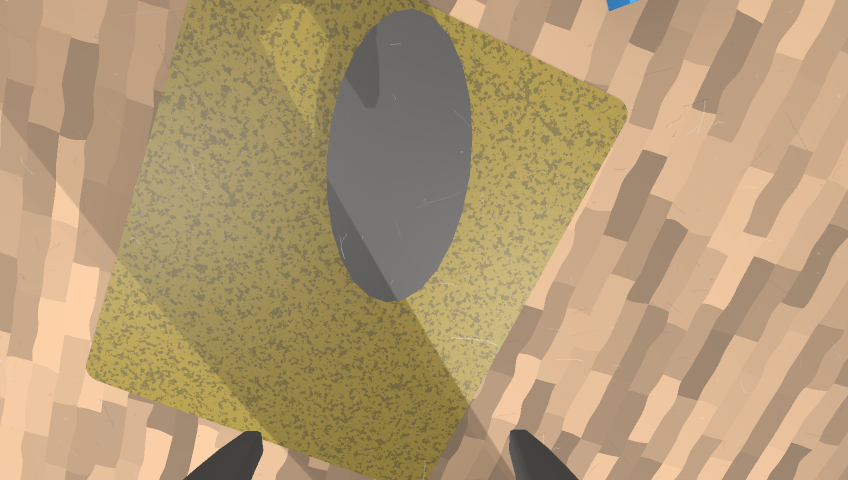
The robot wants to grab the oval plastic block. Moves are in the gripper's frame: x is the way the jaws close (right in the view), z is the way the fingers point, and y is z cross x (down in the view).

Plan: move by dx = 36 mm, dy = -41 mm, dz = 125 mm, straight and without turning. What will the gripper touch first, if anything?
Nothing

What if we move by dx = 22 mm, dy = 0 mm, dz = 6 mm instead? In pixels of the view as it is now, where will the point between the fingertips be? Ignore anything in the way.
(463, 425)

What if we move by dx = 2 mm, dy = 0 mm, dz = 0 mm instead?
(395, 440)

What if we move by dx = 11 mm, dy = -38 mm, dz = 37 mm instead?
(426, 265)

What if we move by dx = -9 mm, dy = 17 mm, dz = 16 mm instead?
(361, 450)
